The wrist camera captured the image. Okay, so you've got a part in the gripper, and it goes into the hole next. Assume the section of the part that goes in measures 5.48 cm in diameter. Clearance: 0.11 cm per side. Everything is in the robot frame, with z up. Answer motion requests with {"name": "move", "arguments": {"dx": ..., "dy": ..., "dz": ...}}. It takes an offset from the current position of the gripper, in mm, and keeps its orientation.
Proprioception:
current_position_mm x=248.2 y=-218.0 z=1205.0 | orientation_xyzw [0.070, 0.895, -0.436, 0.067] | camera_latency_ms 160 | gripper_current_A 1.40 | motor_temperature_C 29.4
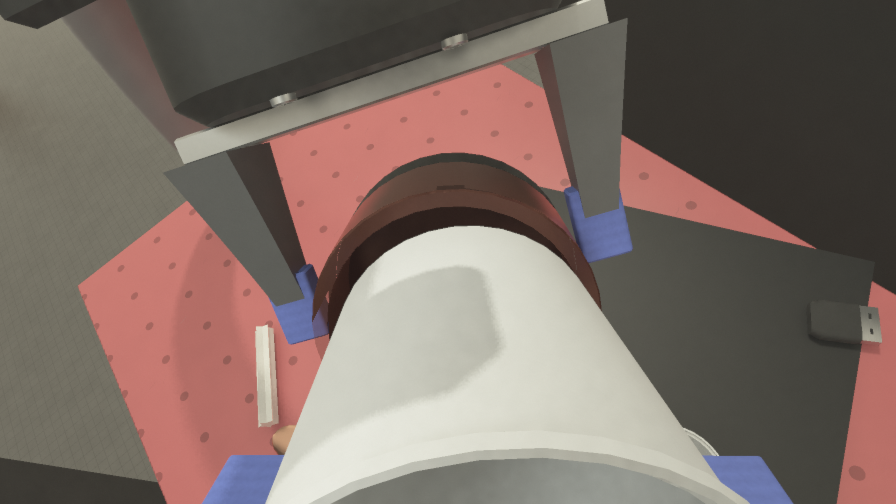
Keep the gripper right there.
{"name": "move", "arguments": {"dx": 0.0, "dy": 0.0, "dz": 0.0}}
